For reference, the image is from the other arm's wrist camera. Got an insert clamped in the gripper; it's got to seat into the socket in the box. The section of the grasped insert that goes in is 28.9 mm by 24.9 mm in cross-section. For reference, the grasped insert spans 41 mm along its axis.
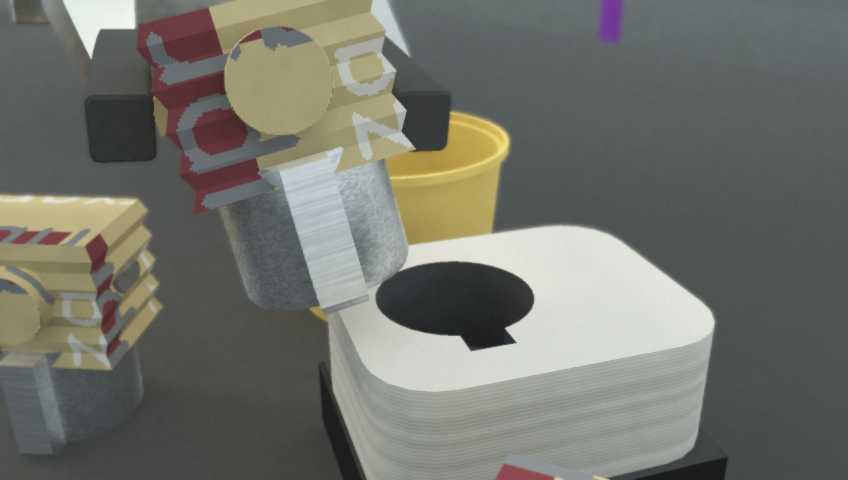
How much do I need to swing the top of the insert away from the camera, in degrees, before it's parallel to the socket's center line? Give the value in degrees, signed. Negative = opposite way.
-7

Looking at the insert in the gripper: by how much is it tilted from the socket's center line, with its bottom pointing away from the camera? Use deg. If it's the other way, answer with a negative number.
-7
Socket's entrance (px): (454, 295)

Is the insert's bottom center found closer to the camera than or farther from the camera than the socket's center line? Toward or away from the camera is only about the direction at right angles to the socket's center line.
Closer

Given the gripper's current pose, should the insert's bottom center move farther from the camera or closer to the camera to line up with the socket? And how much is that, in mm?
Farther, 5.6 mm

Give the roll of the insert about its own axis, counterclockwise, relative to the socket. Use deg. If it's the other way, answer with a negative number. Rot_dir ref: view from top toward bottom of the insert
-2

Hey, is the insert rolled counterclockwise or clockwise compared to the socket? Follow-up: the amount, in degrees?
Clockwise, 2°
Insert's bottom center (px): (330, 276)
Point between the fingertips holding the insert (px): (280, 126)
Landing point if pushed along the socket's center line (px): (333, 315)

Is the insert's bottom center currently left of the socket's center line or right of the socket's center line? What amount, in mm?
Left, 19.2 mm

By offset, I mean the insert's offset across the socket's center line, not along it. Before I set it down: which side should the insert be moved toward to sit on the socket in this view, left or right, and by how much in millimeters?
Right, 19.2 millimeters

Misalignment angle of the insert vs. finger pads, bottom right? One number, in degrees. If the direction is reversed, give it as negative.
15
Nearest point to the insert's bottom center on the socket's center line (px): (454, 256)
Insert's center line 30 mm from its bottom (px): (272, 80)
